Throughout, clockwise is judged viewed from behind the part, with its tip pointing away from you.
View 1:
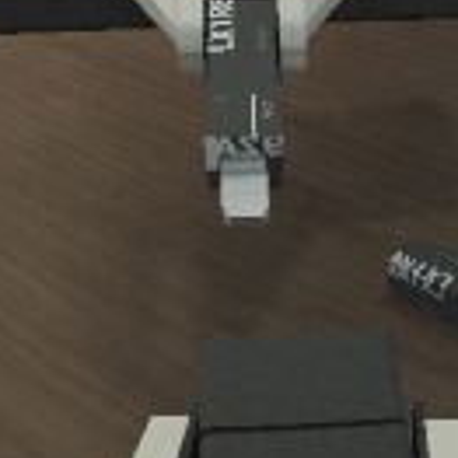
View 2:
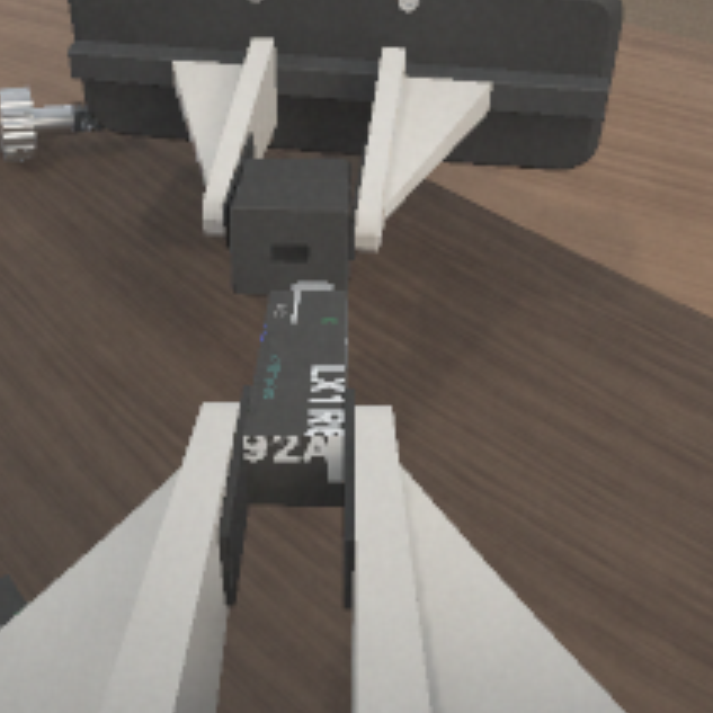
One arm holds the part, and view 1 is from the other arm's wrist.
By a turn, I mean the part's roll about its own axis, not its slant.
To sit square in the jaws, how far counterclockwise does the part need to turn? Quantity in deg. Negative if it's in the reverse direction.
-1
